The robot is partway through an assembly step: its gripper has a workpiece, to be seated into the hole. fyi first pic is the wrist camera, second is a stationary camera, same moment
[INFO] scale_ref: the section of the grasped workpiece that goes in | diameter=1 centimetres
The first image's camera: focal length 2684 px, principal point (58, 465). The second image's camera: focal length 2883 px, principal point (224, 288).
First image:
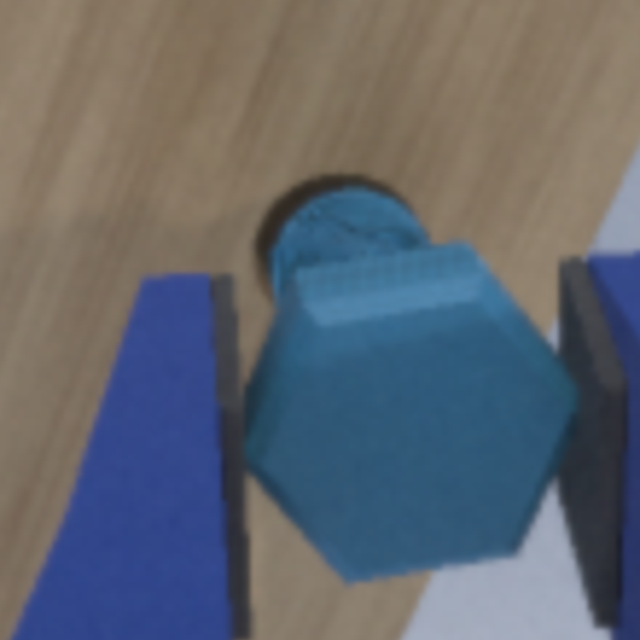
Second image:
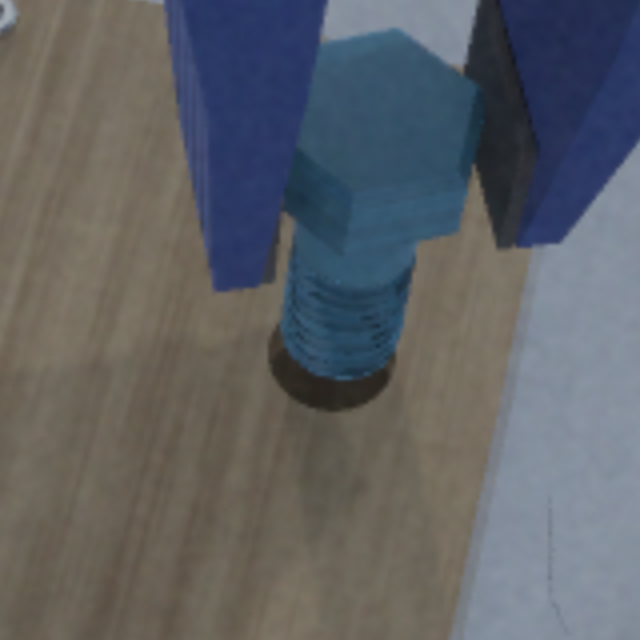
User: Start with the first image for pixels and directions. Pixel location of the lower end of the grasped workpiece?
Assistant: (351, 265)
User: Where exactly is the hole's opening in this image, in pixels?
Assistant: (338, 254)
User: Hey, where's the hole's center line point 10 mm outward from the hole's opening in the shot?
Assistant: (349, 317)
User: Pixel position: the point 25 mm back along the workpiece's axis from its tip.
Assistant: (404, 409)
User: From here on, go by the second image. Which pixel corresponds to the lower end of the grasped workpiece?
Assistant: (340, 331)
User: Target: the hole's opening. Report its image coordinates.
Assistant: (331, 354)
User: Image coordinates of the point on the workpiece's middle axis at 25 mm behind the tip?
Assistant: (370, 145)
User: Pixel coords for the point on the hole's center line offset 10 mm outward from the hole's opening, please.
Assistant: (339, 293)
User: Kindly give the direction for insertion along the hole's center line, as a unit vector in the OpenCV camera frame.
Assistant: [-0.03, 0.51, 0.86]
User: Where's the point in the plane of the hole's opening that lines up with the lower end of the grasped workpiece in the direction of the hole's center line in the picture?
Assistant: (337, 349)
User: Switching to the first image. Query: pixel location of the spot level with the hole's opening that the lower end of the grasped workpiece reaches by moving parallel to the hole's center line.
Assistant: (348, 247)
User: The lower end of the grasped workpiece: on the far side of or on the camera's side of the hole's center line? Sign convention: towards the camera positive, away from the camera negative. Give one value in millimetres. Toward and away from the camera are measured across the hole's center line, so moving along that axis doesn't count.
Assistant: 0.3
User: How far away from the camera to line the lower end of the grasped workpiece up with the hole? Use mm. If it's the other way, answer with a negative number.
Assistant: 0.3
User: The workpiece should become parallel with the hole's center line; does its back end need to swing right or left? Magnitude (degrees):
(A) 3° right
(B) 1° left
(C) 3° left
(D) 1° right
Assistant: C
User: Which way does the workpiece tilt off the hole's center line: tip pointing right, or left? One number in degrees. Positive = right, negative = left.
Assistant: -3
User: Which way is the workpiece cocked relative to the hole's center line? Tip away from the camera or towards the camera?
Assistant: away
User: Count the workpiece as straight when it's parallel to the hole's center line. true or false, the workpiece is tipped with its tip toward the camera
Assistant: false
